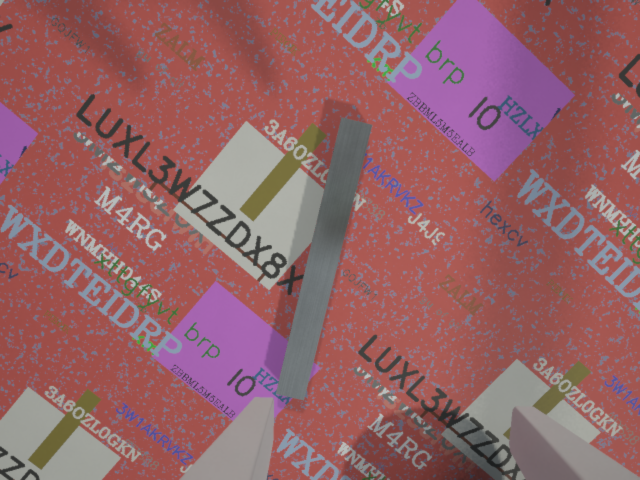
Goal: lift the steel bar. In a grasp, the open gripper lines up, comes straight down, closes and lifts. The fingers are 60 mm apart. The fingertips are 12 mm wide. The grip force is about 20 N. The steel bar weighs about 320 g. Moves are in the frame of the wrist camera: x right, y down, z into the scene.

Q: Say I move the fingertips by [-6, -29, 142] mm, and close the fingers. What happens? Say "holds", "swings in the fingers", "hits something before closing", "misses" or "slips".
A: holds

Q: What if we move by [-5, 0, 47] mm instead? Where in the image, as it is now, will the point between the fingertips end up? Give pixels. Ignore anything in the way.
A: [358, 370]

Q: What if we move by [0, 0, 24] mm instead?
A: [379, 391]

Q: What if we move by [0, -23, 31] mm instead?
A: [376, 311]
